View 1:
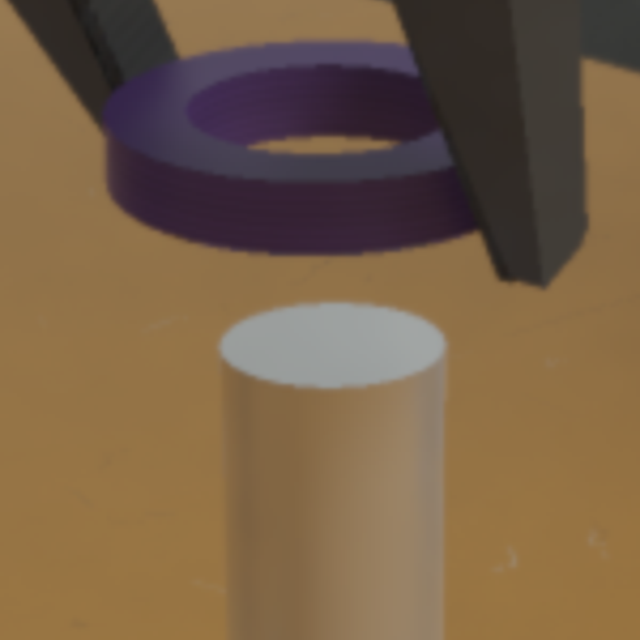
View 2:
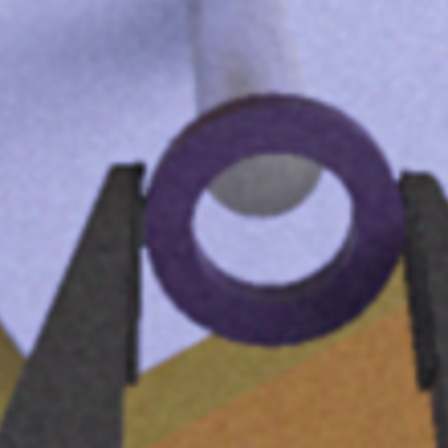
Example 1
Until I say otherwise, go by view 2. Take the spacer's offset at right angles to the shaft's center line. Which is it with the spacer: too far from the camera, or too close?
Too far from the camera, 1.1 mm.
